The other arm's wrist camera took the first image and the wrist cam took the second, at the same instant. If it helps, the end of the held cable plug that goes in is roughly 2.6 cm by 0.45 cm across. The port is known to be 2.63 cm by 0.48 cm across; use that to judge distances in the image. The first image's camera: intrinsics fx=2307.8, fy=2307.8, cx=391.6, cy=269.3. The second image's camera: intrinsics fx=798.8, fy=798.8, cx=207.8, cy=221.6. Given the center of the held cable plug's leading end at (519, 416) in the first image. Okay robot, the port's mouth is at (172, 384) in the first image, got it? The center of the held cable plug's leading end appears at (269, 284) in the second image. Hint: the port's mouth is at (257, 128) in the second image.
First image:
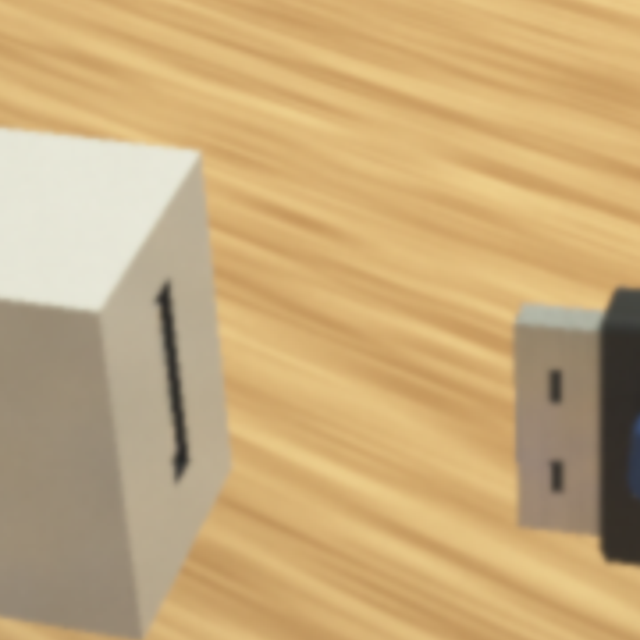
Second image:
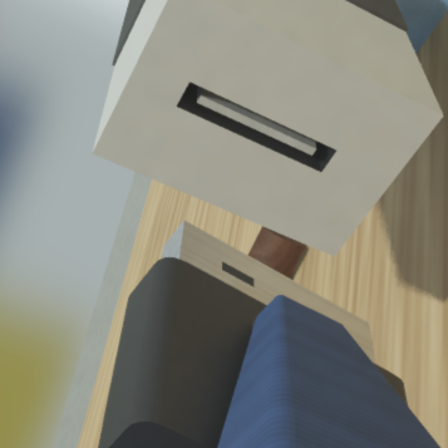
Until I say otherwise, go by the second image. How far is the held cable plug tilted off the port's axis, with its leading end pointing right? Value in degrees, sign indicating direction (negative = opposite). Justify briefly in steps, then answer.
Leading end at (269, 284)
10 mm back along its center line: (269, 344)
If it were straight, that would be at (273, 346)
The difference has a component of 3.1 px left
At about 9.49 px/mm, that's 3.1 / 9.49 = 0.3 mm
Its rear end leans asin(0.3 / 10) = 2° that way, so its leading end points right
Answer: +2

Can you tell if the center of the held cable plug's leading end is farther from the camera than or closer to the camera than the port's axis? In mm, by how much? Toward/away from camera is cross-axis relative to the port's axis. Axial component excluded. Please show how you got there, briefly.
The second image: leading end at (269, 284), port at (257, 128)
The first image: leading end at (519, 416), port at (172, 384)
Let g be the gap along the axis, d the offset away from the second image's camera, and s the offset to the right in the second image
s ≈ 0.1 mm
In the second image it looks 18.0 mm out along the axis: 0.5 g + 0.87 d = 18.0
In the first image it looks 37.7 mm out along the axis: 0.95 g - 0.1 d + 0.31 s = 37.7
Solving: g = 39.4 mm, d = -2.0 mm
Answer: Closer, 2.0 mm

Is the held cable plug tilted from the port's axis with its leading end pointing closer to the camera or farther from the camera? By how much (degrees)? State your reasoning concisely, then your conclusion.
If it were straight, the held cable plug would be seen about 41° from end-on
It's seen about 40° from end-on
Its rear end leans 41 - 40 = 1° closer to the camera, so its leading end points farther from the camera
Answer: Farther, 1°

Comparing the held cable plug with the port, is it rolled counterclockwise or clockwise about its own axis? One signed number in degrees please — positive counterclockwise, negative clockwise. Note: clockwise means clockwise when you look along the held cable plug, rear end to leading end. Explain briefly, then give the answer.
Across its leading end, its midline runs from (173, 232) to (357, 332)
Matched to the port, that would run from (167, 240) to (364, 325)
So it's rolled about 6° clockwise
Answer: -6
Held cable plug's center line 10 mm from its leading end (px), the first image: (610, 426)
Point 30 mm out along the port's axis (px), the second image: (265, 246)
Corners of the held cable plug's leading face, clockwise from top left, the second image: (184, 218), (369, 321), (345, 343), (163, 245)
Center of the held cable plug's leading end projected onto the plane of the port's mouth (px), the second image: (257, 118)
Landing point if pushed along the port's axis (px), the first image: (176, 368)

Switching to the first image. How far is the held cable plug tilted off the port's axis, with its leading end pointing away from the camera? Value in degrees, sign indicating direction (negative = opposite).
+1
